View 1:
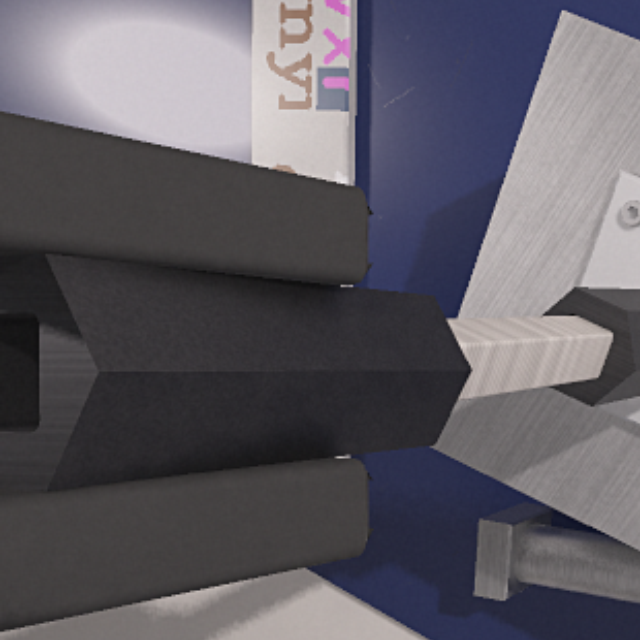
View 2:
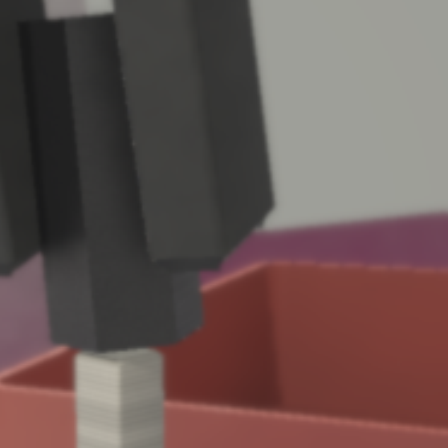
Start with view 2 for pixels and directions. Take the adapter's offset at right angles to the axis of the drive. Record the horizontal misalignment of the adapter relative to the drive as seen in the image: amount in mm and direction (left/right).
1 mm right

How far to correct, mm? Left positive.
1 mm

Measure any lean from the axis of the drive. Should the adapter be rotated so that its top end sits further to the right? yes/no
yes

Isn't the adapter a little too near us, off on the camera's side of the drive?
No

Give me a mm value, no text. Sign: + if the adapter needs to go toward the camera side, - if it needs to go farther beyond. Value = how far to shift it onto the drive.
1
